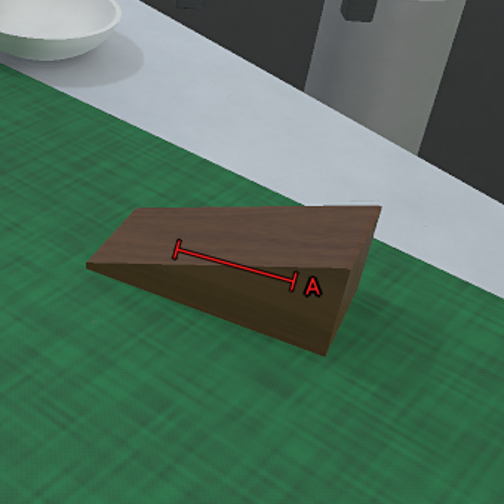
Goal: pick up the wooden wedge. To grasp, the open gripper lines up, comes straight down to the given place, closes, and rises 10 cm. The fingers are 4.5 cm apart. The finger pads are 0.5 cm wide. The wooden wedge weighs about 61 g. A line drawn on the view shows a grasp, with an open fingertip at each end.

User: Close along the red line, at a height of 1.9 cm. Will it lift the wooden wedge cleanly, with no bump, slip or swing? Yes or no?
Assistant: No
